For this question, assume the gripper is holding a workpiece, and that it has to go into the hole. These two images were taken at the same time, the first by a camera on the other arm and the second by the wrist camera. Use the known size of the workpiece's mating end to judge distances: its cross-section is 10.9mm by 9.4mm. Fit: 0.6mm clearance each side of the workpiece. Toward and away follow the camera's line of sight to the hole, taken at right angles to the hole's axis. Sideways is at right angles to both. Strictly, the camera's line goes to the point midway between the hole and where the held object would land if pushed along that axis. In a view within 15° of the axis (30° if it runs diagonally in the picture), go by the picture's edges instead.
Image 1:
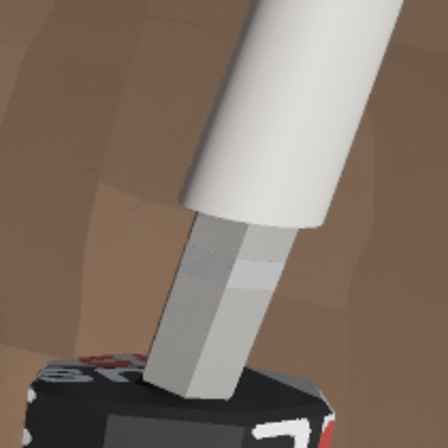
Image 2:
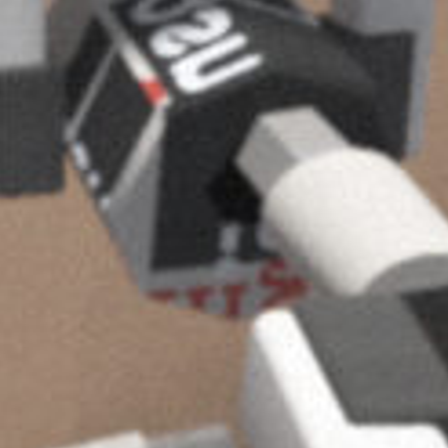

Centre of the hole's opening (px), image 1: (186, 383)
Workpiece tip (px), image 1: (185, 381)
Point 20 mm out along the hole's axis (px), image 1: (216, 204)
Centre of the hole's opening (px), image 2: (258, 183)
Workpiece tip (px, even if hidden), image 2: (285, 151)
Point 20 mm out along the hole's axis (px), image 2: (323, 277)
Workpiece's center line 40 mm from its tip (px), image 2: (406, 287)
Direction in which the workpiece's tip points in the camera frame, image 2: [0.00, -0.41, 0.91]
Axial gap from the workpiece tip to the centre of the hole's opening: 1.2 mm
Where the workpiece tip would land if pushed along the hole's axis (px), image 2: (282, 146)
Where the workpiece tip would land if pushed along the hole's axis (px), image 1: (183, 392)
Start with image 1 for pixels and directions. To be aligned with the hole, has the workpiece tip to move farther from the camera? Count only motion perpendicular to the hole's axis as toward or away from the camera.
Yes
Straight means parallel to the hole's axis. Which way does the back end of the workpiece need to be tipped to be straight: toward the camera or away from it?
The back end needs to be tipped away from the camera.
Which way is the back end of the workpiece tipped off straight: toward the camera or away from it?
The back end is tipped toward the camera.
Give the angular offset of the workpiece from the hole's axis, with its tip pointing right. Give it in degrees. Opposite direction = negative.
-10
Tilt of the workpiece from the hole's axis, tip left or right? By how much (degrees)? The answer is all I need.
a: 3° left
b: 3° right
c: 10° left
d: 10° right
c
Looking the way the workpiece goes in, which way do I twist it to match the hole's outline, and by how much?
Clockwise, 7°
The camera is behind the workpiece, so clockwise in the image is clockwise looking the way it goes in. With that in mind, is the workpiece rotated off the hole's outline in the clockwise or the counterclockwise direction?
It's rotated off in the counterclockwise direction.
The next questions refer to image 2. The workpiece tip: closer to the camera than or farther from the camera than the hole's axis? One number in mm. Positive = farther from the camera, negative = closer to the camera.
-2.4
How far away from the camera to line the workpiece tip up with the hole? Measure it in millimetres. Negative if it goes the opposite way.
2.4
